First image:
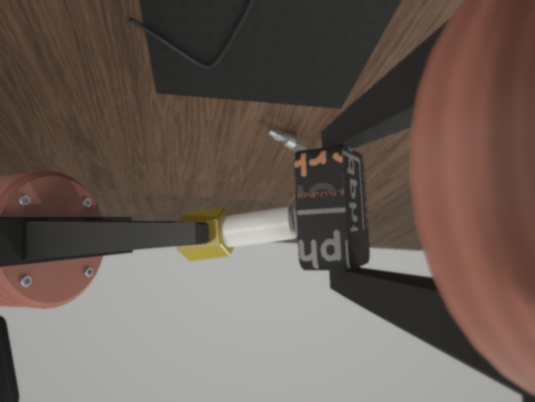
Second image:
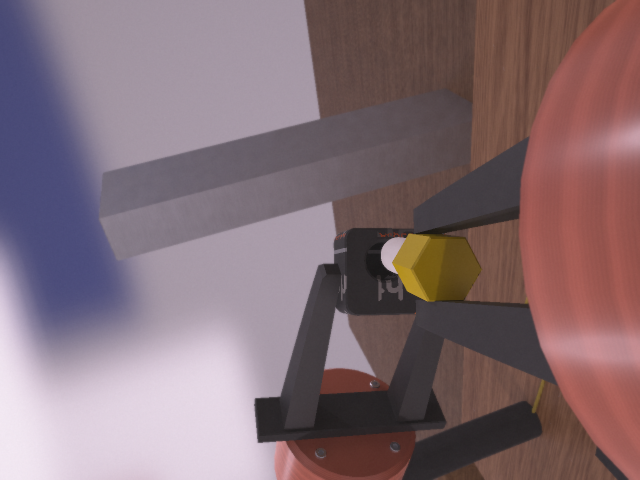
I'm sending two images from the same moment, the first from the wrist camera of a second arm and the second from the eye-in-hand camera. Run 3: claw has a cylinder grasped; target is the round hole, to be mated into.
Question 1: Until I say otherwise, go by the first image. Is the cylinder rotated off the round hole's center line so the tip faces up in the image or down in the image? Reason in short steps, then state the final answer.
Tip at [294, 221]
30 mm back along its center line: [219, 232]
If it were straight, that would be at [223, 225]
The difference has a component of 6.7 px down in the image
At about 2.57 px/mm, that's 6.7 / 2.57 = 2.6 mm
Its back end leans asin(2.6 / 30) = 5° that way, so its tip points up in the image
=> up
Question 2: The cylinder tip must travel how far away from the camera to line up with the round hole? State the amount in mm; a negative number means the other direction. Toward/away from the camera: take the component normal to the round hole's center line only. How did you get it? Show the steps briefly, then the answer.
The first image: tip at [294, 221], round hole at [315, 224]
The second image: tip at [397, 254], round hole at [385, 260]
Let g be the gap along the axis, d the offset away from the first image's camera, and s the offset downward in the first image
s ≈ -1.2 mm
In the first image it looks 7.5 mm out along the axis: 0.95 g - 0.32 d = 7.5
In the second image it looks -1.5 mm across the axis (down is positive): -0.99 d - 0.13 s = -1.5
Solving: g = 8.5 mm, d = 1.7 mm
=> -1.7
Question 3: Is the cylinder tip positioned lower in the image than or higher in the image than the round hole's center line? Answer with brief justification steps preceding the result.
Tip at [294, 221], round hole at [315, 224]
Gap along the axis ≈ 8.5 mm
Pushed straight in, it lands at [316, 220]
Its miss has a component of 3.4 px up in the image
Scale that way ≈ 2.82 px/mm
Offset = 3.4 / 2.82 = 1.2 mm
=> higher
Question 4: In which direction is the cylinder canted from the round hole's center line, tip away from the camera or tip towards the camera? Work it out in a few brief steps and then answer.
Tip at [294, 221]
30 mm back along its center line: [219, 232]
If it were straight, that would be at [223, 225]
The difference has a component of 5.6 px towards the camera
At about 1.33 px/mm, that's 5.6 / 1.33 = 4.2 mm
Its back end leans asin(4.2 / 30) = 8° that way, so its tip points away from the camera
=> away
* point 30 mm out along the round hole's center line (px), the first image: [241, 227]
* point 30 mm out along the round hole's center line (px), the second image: [420, 256]
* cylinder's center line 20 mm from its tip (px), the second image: [416, 260]
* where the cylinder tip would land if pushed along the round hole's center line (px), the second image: [388, 256]
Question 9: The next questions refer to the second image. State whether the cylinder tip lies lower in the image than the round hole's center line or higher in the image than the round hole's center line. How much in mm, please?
1.5 mm higher
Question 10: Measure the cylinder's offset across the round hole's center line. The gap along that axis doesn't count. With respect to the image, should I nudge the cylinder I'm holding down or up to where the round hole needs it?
down
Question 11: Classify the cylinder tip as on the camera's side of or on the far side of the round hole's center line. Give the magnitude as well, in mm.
1.4 mm to the far side
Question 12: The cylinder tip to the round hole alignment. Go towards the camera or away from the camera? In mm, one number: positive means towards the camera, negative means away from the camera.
1.4
